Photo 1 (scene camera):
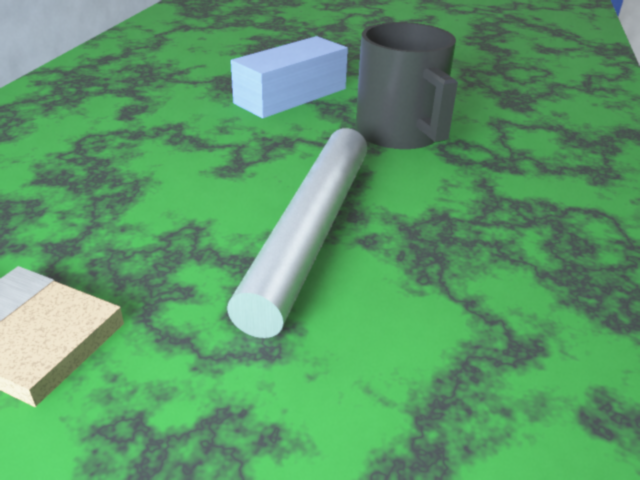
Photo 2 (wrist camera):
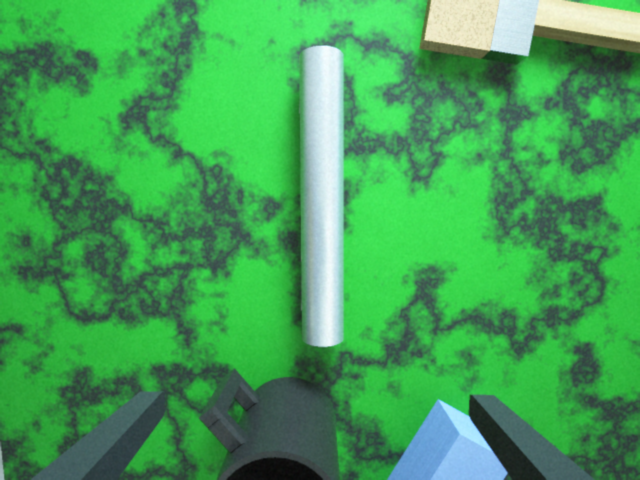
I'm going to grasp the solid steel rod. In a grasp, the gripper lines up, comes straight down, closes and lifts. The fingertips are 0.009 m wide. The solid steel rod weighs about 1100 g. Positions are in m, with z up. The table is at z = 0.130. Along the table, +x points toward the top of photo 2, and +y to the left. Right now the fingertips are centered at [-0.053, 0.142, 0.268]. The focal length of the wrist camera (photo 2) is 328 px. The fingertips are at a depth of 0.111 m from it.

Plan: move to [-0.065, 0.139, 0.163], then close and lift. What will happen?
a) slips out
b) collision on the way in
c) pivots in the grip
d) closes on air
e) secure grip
d
